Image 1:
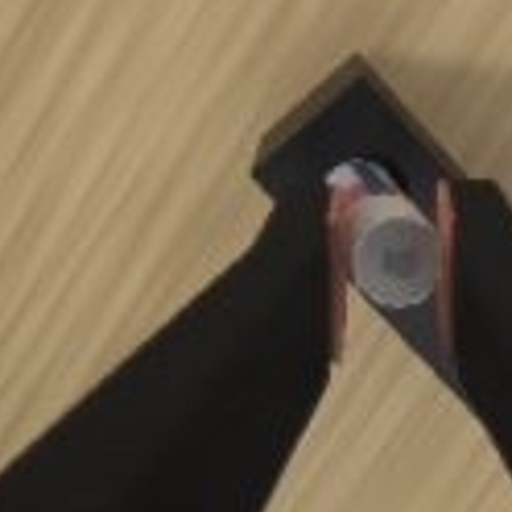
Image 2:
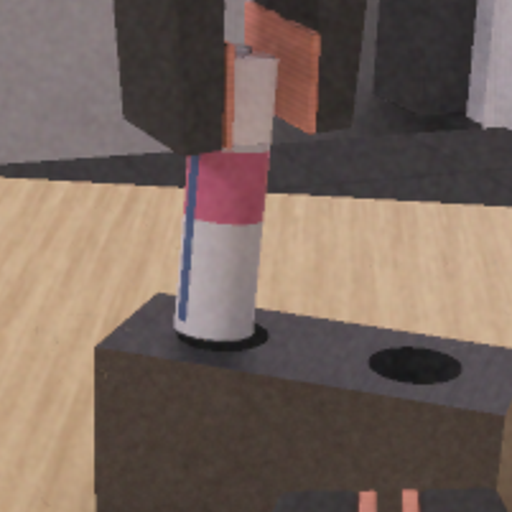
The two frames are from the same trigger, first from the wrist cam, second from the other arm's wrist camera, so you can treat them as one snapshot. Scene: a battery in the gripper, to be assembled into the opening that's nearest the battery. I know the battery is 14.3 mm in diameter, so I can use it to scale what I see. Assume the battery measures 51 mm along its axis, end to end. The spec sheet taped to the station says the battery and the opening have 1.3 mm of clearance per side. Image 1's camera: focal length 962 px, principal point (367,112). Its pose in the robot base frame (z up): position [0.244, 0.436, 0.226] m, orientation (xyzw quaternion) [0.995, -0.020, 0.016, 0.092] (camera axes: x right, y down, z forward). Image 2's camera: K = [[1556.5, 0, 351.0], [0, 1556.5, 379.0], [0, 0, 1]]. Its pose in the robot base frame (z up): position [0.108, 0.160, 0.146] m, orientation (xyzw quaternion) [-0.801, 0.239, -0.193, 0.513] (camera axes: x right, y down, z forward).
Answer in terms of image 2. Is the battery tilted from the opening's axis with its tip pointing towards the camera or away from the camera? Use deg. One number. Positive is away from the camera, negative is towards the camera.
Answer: -7

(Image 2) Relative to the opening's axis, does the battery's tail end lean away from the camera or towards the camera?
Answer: Away

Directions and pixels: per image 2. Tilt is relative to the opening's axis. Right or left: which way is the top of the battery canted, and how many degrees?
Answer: Right, 3 degrees

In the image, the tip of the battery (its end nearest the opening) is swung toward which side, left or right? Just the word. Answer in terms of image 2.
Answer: left

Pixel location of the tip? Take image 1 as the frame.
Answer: (356,195)

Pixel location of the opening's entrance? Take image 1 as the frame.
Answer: (366,193)

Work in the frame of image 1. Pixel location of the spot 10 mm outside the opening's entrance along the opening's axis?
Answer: (368,207)

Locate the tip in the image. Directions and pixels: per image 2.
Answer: (213,330)

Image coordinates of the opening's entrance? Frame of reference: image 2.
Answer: (222,333)

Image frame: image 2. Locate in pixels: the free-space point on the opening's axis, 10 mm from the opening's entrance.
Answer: (224,282)

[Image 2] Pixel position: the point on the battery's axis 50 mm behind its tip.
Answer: (237,52)

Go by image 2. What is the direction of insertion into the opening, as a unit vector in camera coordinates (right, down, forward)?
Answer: [-0.06, 0.92, 0.40]

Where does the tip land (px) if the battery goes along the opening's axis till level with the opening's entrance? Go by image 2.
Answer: (213,335)

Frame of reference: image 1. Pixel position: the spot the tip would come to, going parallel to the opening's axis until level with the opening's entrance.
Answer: (356,194)

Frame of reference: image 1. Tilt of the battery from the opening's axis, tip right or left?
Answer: Left

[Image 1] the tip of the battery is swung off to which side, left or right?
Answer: left
